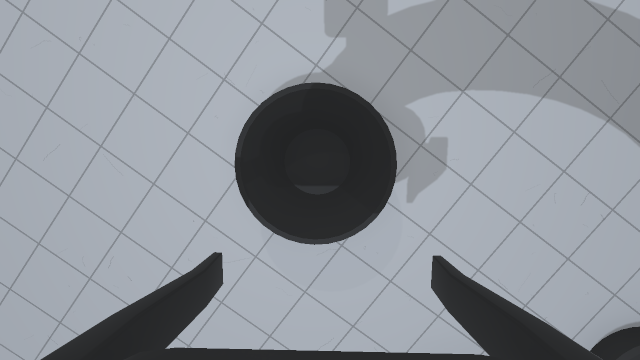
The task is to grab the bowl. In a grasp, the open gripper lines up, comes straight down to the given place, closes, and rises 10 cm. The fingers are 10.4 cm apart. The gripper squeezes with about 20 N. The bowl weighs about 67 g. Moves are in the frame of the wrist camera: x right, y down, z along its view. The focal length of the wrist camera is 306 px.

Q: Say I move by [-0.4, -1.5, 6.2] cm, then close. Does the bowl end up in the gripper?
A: No

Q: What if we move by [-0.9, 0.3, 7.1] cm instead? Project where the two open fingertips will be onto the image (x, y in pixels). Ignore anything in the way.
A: [241, 244] and [384, 246]

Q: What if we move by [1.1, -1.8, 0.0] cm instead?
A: [245, 232] and [454, 234]
